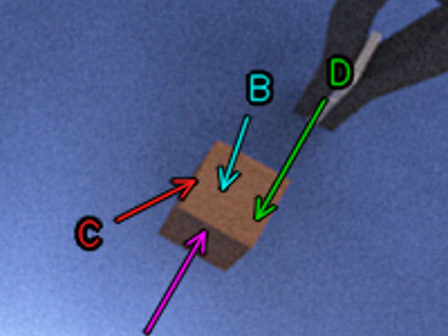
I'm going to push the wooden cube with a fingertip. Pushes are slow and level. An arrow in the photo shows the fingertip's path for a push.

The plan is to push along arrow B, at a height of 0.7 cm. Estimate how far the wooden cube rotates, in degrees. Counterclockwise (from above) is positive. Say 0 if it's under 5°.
0
